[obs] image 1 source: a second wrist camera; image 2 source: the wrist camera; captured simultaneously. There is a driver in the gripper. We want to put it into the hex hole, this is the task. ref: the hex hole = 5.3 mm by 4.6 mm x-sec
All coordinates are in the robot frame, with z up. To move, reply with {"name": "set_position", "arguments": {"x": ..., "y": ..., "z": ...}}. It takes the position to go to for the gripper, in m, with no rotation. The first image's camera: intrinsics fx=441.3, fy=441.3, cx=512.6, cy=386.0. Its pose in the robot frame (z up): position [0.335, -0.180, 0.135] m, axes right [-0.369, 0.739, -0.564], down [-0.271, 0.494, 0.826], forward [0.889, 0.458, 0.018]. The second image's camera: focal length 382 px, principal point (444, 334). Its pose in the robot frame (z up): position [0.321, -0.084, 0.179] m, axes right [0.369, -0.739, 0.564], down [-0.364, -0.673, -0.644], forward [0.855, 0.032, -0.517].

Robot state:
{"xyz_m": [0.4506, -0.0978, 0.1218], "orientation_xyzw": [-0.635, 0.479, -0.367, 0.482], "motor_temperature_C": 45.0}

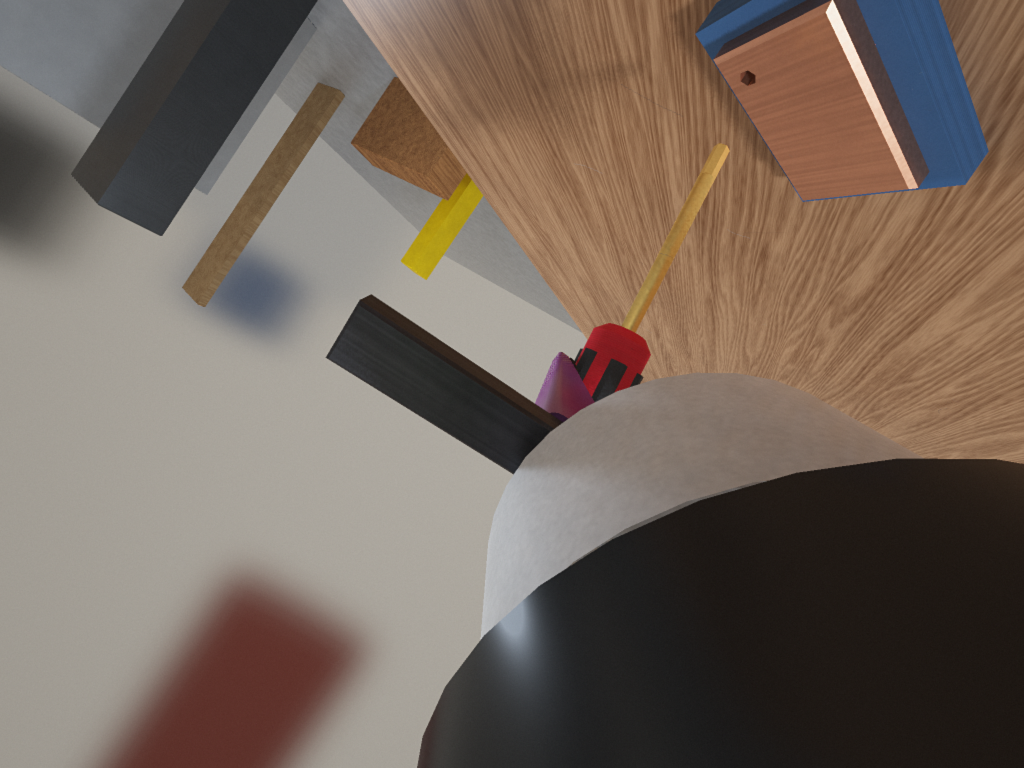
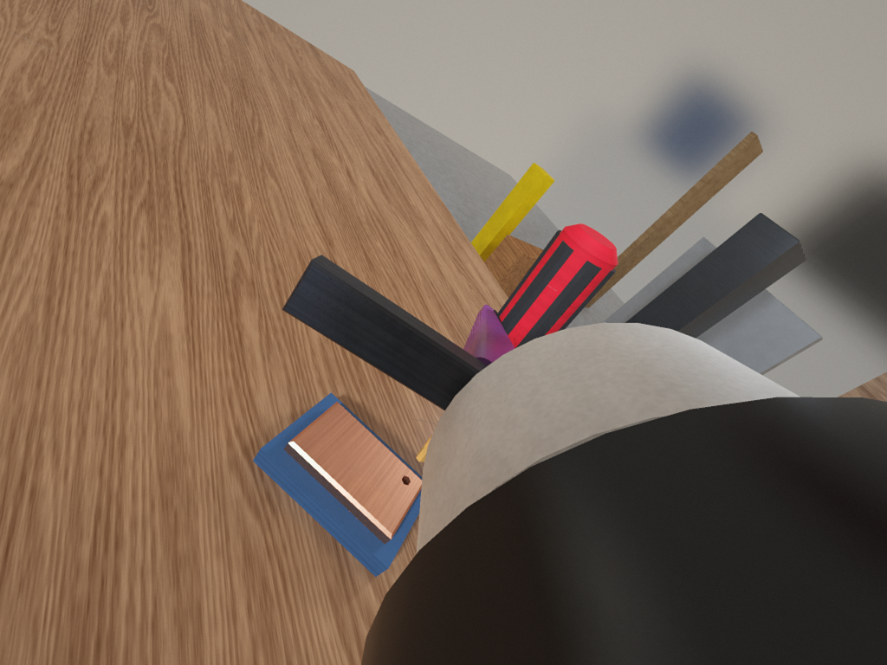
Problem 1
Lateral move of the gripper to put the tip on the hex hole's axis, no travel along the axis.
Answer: {"name": "set_position", "arguments": {"x": 0.4540, "y": -0.1021, "z": 0.1218}}
